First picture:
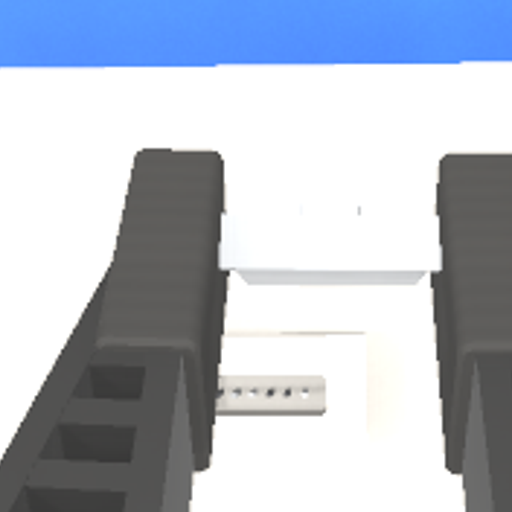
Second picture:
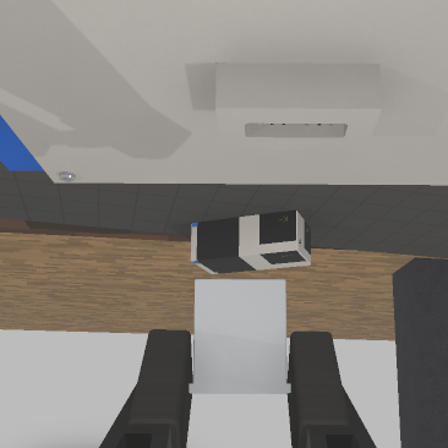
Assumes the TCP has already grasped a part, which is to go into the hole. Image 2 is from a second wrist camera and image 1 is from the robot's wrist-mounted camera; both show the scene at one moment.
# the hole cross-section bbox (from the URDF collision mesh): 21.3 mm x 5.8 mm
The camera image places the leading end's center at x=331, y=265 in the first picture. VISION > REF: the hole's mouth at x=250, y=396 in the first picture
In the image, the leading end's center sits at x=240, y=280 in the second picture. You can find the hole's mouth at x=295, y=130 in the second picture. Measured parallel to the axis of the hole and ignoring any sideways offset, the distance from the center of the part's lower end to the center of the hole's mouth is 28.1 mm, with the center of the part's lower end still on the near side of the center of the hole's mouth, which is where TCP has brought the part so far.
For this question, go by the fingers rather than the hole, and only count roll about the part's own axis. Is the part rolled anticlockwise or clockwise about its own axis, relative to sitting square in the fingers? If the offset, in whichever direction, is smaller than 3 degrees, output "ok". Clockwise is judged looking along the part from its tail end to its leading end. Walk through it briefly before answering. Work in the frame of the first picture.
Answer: Across its leading end, its midline runs from x=246, y=264 to x=417, y=266
Square in the fingers, that would run from x=246, y=264 to x=417, y=266
So it's rolled about 0°
Answer: ok

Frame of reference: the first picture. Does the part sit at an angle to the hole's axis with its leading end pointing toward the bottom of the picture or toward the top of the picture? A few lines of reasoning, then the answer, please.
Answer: Leading end at x=331, y=265
20 mm back along its center line: x=330, y=248
If it were straight, that would be at x=331, y=259
The difference has a component of 11.8 px toward the top of the picture
At about 9.59 px/mm, that's 11.8 / 9.59 = 1.2 mm
Its tail end leans asin(1.2 / 20) = 3° that way, so its leading end points toward the bottom of the picture
Answer: down

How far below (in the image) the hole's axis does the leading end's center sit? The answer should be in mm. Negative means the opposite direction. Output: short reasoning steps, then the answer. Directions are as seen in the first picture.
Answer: Leading end at x=331, y=265, hole at x=250, y=396
Gap along the axis ≈ 28.1 mm
Pushed straight in, it lands at x=332, y=271
Its miss has a component of 125.2 px toward the top of the picture
Scale that way ≈ 7.04 px/mm
Offset = 125.2 / 7.04 = 17.8 mm
Answer: -17.8

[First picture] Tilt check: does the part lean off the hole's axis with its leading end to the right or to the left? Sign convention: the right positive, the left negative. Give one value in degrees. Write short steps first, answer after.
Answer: Leading end at x=331, y=265
20 mm back along its center line: x=330, y=248
If it were straight, that would be at x=331, y=259
The difference has a component of 1.3 px to the left
At about 9.62 px/mm, that's 1.3 / 9.62 = 0.1 mm
Its tail end leans asin(0.1 / 20) = 0° that way
Answer: 0
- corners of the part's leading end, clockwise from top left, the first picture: x=246, y=243, x=417, y=245, x=417, y=287, x=245, y=285
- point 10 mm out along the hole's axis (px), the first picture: x=246, y=401
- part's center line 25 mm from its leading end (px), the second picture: x=240, y=391
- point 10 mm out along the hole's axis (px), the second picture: x=296, y=174
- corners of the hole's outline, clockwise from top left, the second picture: x=244, y=123, x=348, y=123, x=344, y=137, x=245, y=137
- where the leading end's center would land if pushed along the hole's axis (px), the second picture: x=241, y=167
